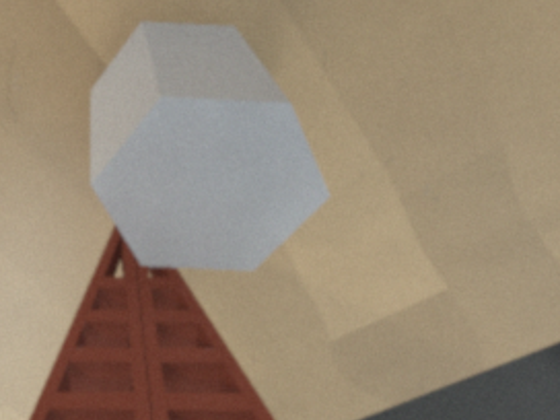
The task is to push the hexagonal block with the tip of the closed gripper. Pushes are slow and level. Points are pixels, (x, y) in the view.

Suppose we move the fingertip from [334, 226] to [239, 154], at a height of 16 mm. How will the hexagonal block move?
It slides along with almost no turn.
